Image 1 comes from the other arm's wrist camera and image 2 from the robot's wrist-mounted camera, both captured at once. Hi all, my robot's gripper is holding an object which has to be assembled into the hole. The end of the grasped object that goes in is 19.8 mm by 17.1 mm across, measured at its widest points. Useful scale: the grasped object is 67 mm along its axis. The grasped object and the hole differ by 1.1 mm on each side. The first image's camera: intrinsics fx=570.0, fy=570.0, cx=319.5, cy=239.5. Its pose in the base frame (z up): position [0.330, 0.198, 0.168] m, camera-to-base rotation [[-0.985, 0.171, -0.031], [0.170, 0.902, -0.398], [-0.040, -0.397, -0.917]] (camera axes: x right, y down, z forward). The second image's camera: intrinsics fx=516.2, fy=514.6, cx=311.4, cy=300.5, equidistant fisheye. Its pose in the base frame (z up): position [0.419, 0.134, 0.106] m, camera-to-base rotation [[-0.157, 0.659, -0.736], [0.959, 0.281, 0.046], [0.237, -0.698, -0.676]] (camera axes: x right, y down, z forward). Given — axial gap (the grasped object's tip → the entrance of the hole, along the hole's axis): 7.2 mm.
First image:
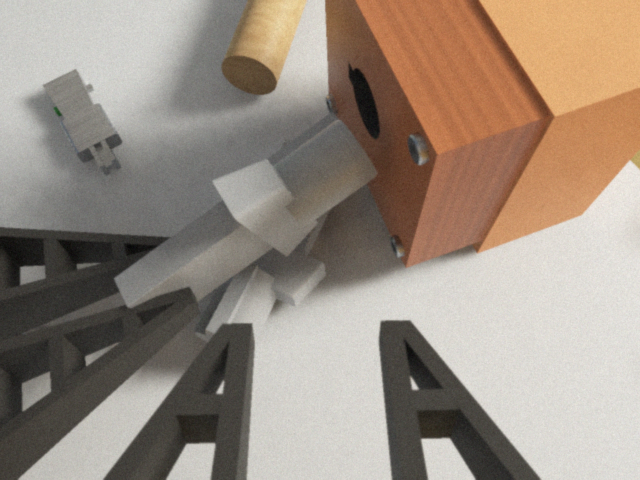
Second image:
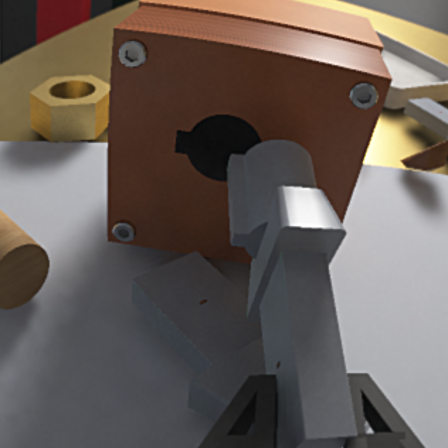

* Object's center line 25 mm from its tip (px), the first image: (277, 204)
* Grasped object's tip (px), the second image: (275, 164)
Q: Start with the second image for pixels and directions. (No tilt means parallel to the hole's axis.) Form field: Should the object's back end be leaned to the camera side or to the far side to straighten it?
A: The back end should be leaned 16° to the camera side.
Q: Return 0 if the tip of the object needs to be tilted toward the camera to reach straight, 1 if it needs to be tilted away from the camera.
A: 1
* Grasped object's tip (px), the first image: (358, 146)
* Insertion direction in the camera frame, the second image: [-0.02, -0.70, 0.72]
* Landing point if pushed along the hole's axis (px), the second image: (276, 150)
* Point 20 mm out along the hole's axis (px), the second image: (213, 191)
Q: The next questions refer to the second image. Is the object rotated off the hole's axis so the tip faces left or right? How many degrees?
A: 10° left
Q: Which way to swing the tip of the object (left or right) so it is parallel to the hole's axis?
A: Right
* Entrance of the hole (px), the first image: (365, 104)
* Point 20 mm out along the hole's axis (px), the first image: (294, 127)
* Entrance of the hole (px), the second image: (224, 149)
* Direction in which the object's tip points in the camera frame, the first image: [0.82, -0.57, -0.08]
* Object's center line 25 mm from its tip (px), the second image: (286, 250)
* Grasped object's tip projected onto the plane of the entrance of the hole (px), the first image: (385, 137)
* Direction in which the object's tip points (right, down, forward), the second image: [-0.13, -0.88, 0.47]
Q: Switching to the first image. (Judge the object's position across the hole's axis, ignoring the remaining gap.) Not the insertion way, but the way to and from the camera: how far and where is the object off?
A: 8.9 mm too close to the camera
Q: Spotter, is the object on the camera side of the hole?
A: Yes
